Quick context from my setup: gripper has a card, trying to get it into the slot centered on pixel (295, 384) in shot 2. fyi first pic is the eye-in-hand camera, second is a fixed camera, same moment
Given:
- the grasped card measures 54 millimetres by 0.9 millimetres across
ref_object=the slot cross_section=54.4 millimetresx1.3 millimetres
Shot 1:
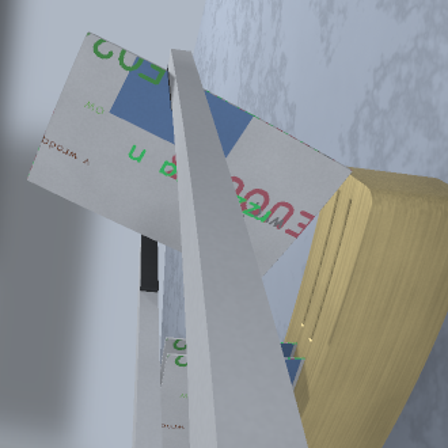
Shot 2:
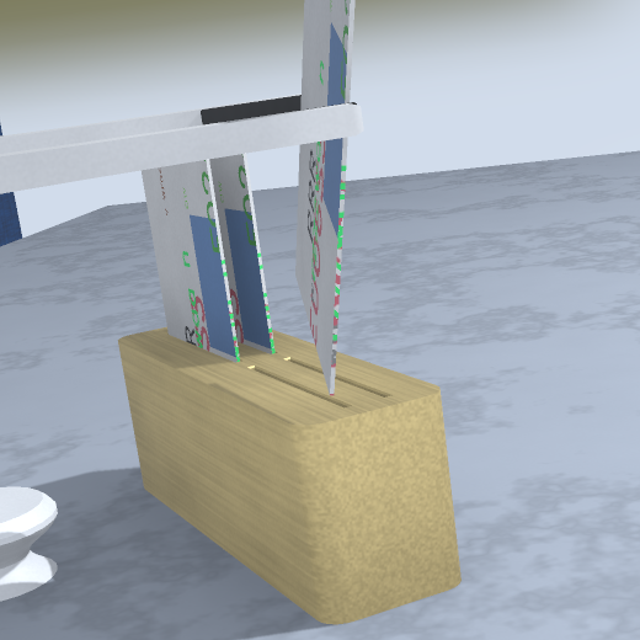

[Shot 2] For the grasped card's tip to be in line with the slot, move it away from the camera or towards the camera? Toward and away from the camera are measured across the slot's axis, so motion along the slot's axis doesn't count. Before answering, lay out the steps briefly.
Shot 2: tip at [313, 331], slot at [295, 384]
Shot 1: tip at [301, 232], slot at [330, 274]
Let g be the gap along the axis, d the offset away from shot 2's camera, and s the offset to the right in shot 2
s ≈ 5.6 mm
In shot 2 it looks 11.2 mm out along the axis: 0.97 g + 0.24 d = 11.2
In shot 1 it looks -13.2 mm across the axis (down is positive): 0.65 d - 0.76 s = -13.2
Solving: g = 15.0 mm, d = -13.8 mm
Answer: Away
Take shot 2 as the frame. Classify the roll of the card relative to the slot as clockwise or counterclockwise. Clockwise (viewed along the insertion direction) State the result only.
Clockwise
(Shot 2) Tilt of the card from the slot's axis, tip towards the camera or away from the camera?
Away
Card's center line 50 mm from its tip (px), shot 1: [163, 165]
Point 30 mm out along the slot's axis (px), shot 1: [248, 270]
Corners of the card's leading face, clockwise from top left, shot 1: [349, 173], [349, 175], [257, 282], [257, 280]
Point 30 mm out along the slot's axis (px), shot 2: [278, 258]
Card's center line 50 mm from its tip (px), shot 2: [322, 114]
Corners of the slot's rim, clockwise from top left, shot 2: [250, 367], [255, 366], [348, 404], [342, 406]
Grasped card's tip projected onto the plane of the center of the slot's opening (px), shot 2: [322, 396]
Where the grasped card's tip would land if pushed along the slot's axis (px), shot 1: [341, 235]
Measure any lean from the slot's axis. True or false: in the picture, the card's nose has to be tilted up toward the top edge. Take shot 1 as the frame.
True
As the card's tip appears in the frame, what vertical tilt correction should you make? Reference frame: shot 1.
Tip tilted up
